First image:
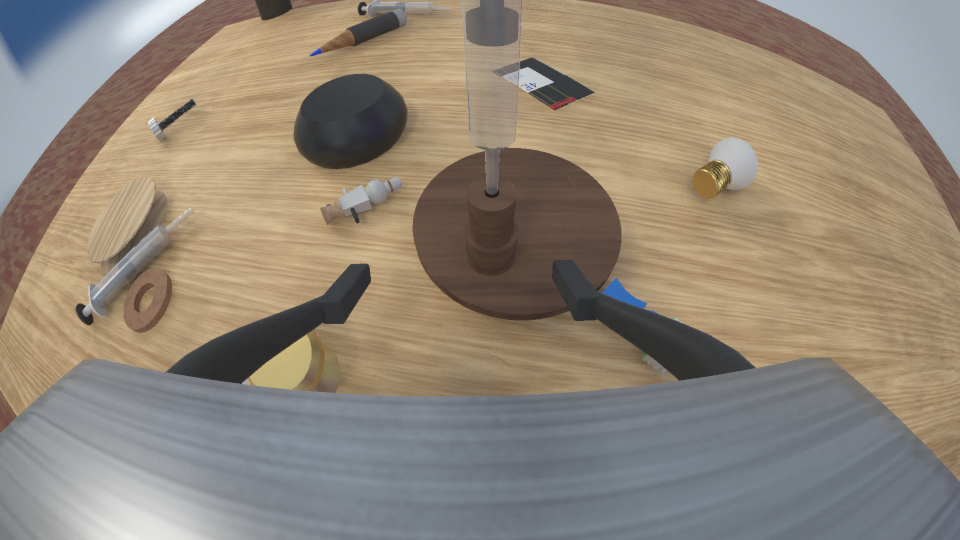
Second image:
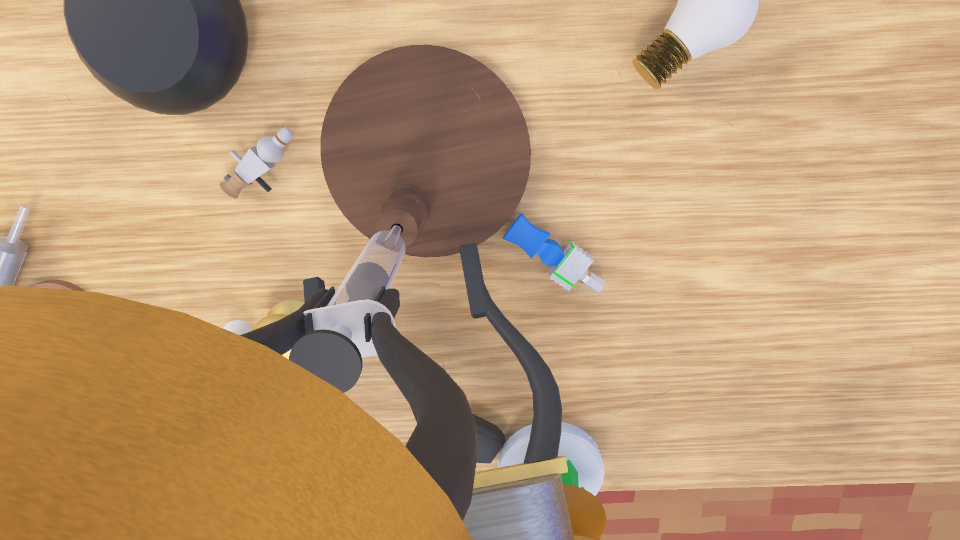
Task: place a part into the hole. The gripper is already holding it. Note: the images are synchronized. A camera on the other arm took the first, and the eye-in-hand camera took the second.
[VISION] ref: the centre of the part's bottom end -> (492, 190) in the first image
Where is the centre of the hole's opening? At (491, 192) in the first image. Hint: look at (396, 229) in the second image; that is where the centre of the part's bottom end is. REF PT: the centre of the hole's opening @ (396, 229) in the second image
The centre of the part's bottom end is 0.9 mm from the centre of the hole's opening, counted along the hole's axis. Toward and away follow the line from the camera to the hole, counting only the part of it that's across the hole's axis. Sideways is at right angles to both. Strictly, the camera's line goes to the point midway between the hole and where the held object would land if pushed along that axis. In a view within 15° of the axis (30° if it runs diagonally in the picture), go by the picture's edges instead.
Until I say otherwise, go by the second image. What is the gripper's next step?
It's lined up and straight, so guide it straight in.
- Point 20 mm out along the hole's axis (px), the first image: (492, 147)
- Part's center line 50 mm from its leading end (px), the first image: (492, 55)
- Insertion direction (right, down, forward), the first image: [0.03, 0.51, 0.86]
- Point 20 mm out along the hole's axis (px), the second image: (388, 244)
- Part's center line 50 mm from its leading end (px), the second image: (373, 274)
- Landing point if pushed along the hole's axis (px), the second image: (397, 229)
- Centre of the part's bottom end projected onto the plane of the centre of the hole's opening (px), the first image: (492, 192)
